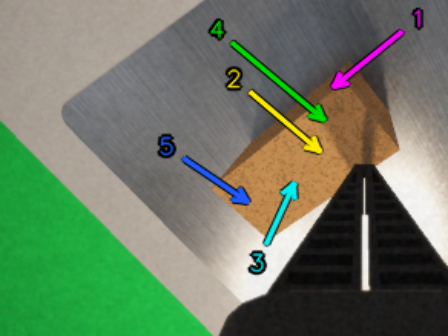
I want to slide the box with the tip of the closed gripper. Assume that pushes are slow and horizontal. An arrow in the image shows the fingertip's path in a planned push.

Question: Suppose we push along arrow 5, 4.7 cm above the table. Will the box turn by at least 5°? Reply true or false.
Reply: true
